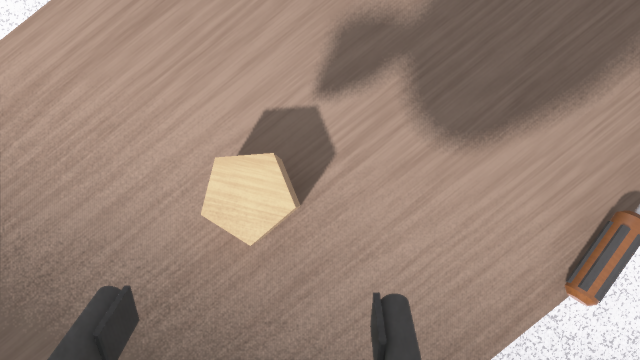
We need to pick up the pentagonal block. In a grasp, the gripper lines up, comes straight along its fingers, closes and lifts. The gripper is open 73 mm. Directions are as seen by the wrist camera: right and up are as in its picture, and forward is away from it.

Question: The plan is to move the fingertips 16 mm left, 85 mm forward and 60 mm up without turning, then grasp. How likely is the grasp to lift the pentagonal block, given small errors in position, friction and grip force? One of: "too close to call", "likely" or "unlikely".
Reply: too close to call
